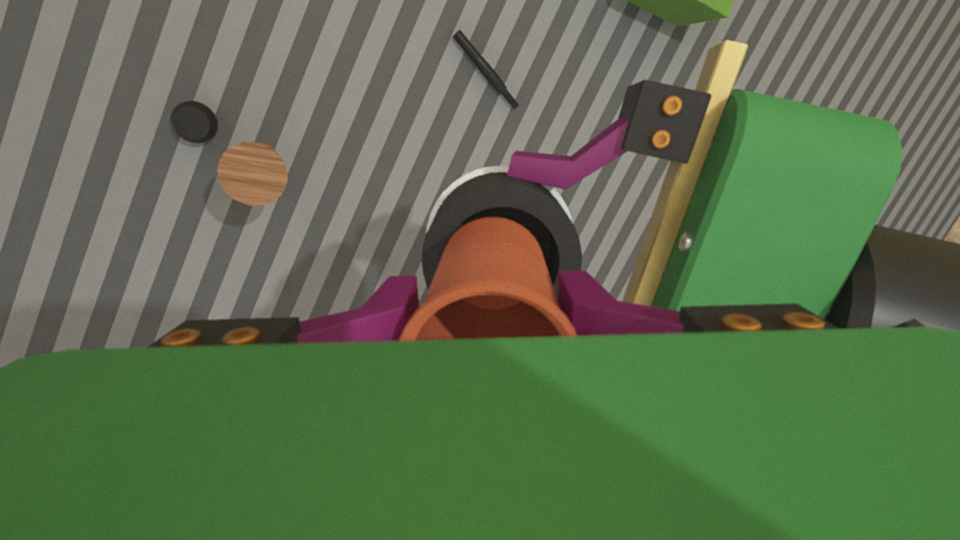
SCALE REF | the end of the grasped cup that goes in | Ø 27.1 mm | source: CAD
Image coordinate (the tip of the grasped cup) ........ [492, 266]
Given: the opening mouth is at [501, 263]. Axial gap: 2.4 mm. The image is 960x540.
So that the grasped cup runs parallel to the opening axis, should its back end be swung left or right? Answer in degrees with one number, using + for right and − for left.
1
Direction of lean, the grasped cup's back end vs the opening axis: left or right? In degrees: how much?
1° left
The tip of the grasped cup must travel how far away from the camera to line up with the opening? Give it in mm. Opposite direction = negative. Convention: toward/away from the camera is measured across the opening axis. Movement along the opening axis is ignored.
0.3
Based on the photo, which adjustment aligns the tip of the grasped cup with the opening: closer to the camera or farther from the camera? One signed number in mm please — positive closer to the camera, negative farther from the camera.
-0.3
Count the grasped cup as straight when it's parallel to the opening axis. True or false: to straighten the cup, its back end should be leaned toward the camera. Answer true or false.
true
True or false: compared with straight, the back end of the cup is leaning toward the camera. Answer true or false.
false
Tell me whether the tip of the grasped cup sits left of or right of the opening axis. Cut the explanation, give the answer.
left
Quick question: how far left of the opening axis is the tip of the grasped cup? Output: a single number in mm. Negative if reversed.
2.4
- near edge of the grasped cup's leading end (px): [490, 217]
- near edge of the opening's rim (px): [498, 207]
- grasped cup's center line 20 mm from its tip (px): [491, 298]
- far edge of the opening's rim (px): [504, 315]
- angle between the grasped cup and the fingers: 4°
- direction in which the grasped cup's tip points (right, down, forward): [0.04, -0.38, 0.92]
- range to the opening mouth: 12.6 cm
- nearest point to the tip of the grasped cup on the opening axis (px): [501, 266]
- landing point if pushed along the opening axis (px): [492, 263]
